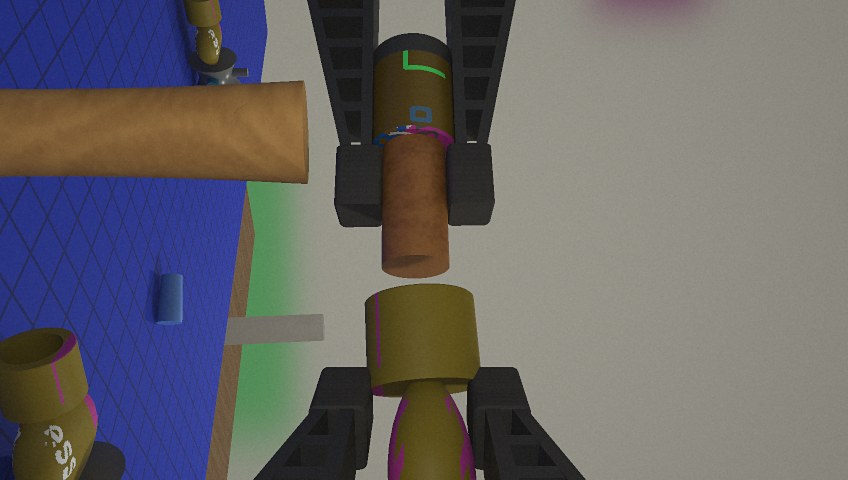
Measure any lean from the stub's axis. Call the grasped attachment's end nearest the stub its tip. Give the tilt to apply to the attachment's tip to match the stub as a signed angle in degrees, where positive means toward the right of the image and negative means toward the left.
+3°
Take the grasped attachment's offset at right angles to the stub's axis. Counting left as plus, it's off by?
-0.7 mm
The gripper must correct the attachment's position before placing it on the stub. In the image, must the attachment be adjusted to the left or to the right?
To the left
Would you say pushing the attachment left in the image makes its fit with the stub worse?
No
